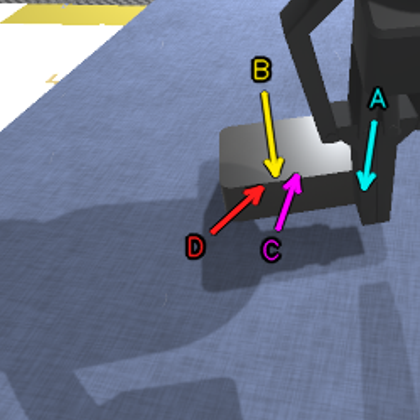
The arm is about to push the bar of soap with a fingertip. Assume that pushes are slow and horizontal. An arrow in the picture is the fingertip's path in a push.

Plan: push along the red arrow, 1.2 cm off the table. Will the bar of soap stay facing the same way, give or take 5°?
No
